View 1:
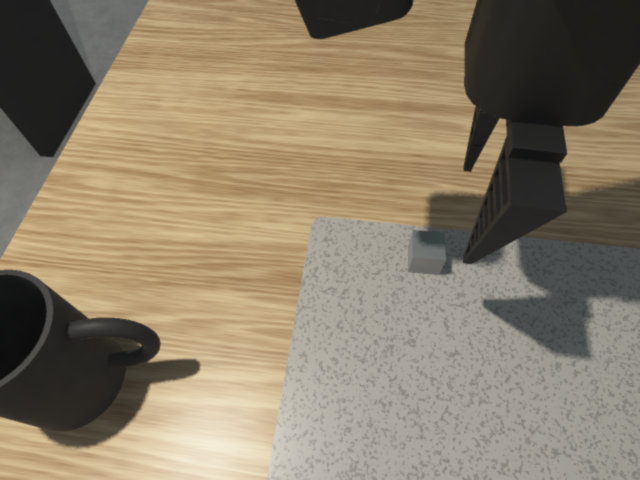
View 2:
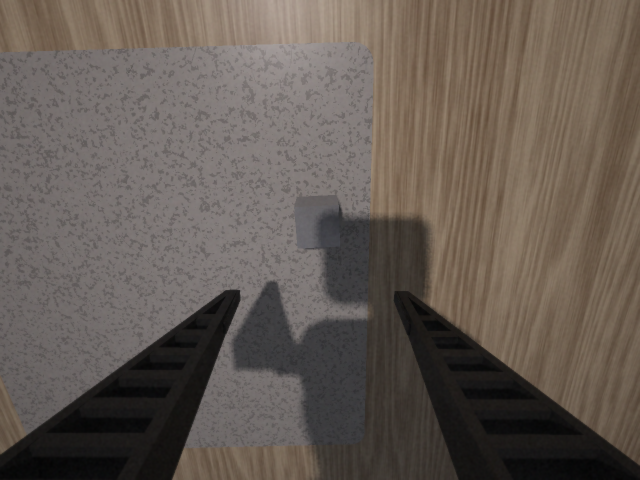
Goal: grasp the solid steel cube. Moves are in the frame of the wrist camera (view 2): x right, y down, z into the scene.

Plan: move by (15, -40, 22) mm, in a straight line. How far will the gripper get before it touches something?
All the way

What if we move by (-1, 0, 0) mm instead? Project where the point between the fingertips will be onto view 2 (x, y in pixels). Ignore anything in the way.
(315, 295)

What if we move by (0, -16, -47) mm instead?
(315, 266)
